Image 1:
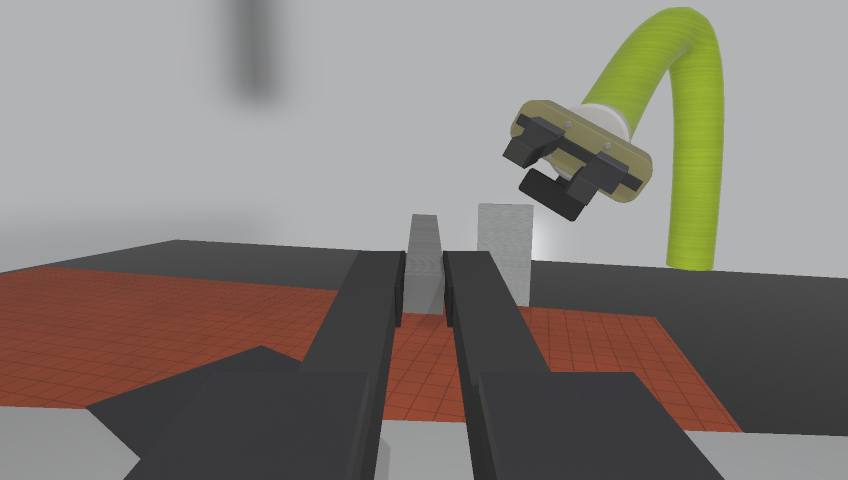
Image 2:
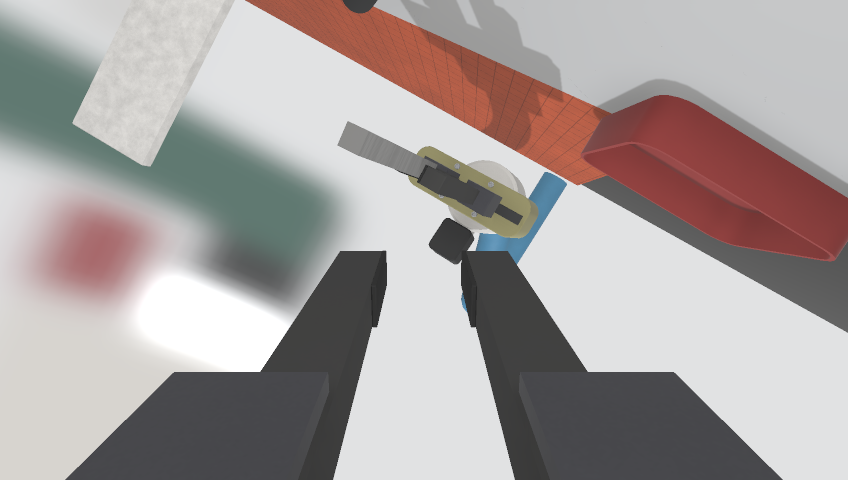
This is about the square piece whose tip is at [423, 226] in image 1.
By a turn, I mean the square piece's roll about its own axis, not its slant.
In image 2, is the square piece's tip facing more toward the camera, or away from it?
Toward
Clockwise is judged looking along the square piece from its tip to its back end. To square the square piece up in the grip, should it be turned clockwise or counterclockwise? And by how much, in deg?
Clockwise, 3°
